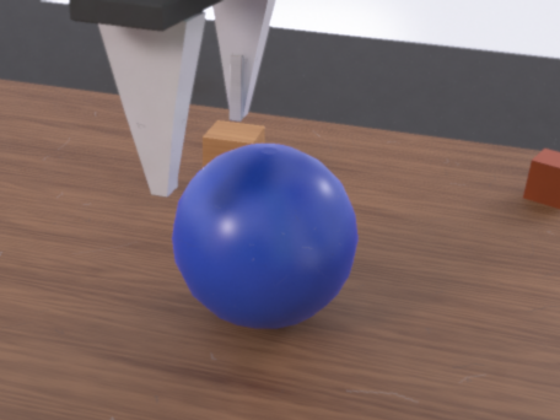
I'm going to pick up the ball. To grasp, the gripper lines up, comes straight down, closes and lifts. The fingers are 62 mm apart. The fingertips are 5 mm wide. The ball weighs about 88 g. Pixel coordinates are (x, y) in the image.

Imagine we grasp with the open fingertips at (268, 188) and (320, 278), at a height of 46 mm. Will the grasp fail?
Yes
